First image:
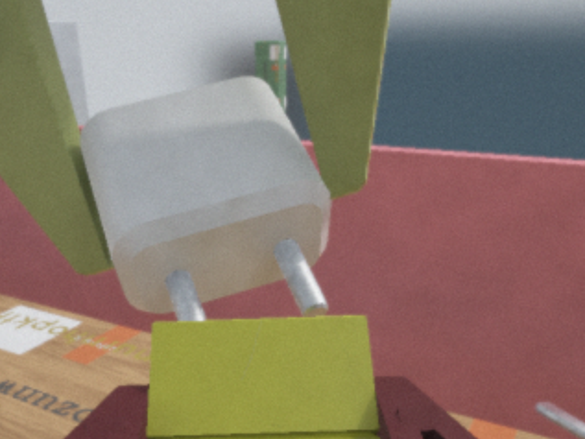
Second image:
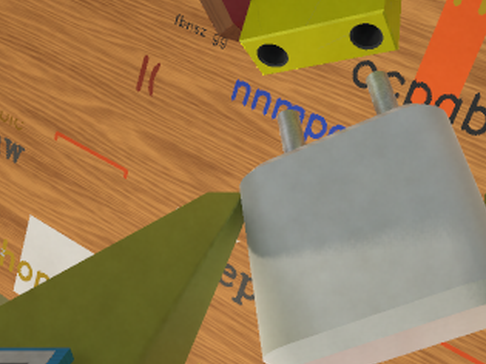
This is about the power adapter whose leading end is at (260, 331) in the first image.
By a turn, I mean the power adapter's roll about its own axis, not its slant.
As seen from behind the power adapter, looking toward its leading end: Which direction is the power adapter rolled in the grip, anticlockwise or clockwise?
Anticlockwise

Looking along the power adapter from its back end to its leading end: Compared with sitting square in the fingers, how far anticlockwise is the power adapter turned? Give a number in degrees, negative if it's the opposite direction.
18

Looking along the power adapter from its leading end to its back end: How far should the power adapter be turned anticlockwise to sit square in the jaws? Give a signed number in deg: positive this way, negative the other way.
18

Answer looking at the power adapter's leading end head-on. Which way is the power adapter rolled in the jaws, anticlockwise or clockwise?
Clockwise

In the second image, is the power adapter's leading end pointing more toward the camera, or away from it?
Away
